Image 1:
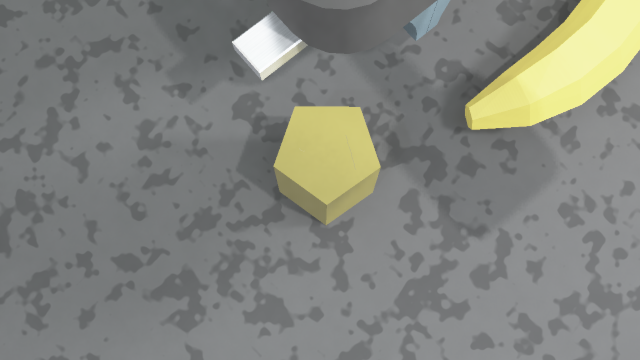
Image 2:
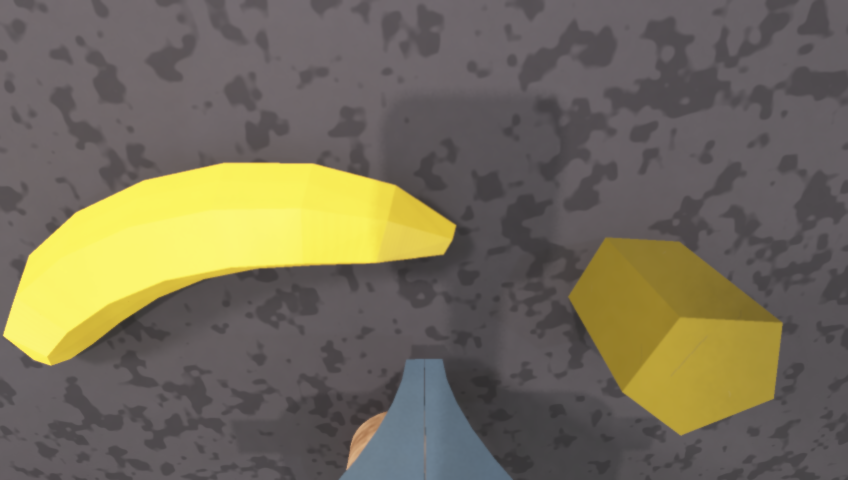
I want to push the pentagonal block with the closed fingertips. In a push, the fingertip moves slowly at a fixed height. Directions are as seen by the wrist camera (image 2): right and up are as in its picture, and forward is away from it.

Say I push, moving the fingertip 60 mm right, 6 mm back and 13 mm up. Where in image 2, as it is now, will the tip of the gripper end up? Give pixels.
(642, 332)

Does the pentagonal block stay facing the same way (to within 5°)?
No

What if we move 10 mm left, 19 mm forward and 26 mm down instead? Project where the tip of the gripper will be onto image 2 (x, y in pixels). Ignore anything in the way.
(392, 432)

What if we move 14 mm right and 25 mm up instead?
(471, 287)

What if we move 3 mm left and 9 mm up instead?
(415, 340)

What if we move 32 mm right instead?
(535, 372)
